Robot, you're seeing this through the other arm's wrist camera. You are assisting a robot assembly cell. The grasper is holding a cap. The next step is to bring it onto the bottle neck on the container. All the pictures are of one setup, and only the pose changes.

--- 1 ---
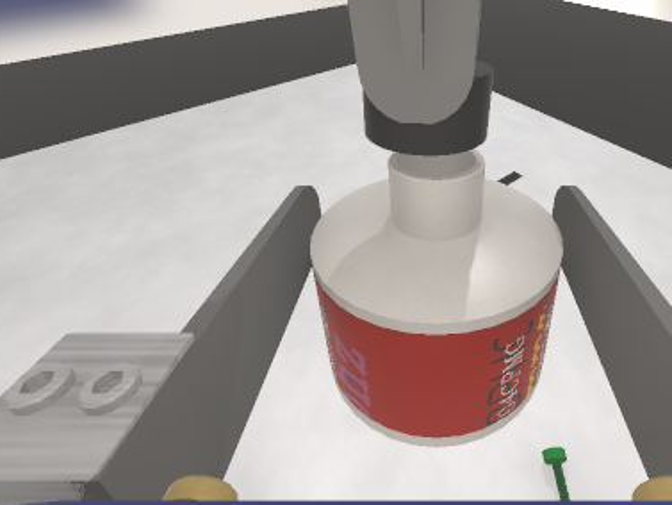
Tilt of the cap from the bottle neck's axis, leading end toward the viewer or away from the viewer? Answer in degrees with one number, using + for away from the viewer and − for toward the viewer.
0.1
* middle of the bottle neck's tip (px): (436, 158)

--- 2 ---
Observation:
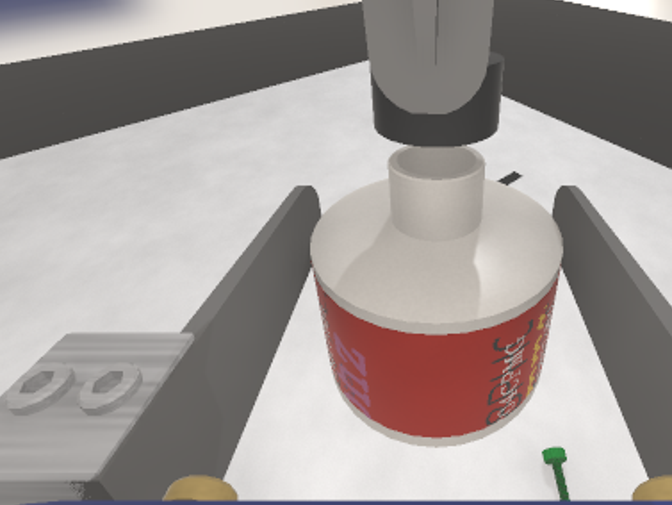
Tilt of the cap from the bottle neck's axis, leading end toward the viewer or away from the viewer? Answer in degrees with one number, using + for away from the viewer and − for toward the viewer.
0.0
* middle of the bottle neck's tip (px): (436, 158)

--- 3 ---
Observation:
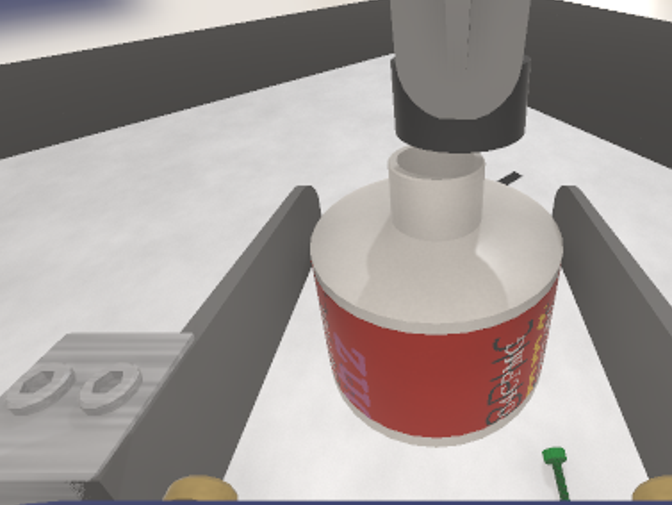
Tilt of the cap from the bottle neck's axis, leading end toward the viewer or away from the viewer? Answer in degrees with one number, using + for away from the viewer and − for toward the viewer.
-1.0
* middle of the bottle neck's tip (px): (436, 158)

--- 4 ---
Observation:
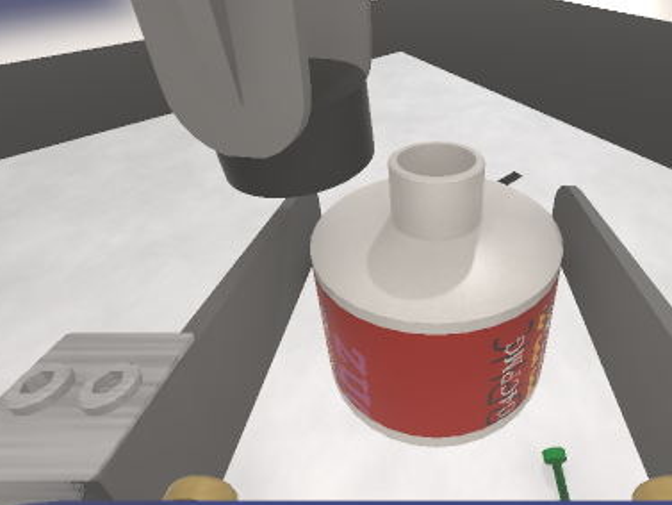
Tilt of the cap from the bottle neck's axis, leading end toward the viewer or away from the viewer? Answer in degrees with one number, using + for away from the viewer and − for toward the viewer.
7.0
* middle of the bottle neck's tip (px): (436, 158)

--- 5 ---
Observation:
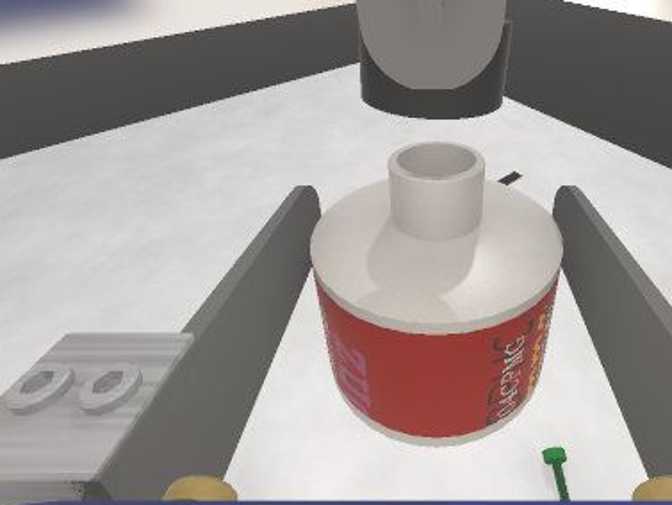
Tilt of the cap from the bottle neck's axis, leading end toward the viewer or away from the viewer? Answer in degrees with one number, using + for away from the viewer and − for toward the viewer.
0.3
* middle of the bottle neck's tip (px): (436, 158)

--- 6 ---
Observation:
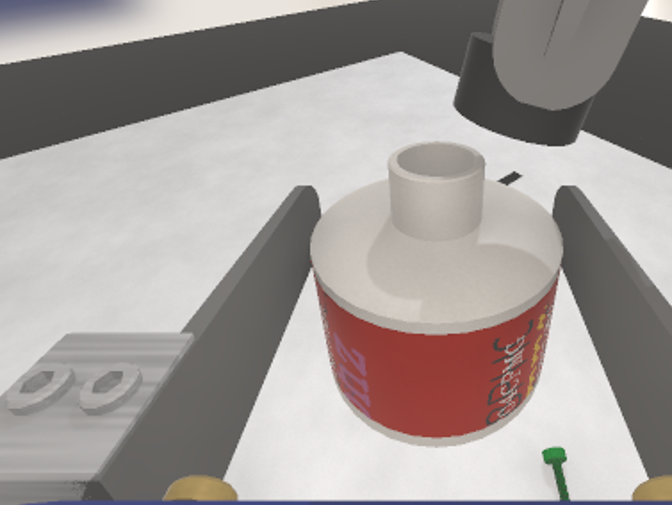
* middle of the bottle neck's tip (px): (436, 158)

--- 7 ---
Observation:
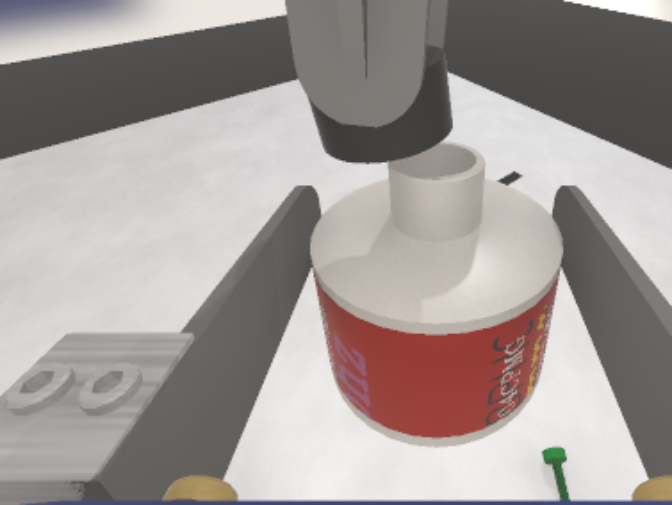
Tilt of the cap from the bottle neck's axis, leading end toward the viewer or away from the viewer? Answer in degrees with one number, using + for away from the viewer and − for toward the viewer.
3.9
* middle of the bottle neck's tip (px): (436, 158)
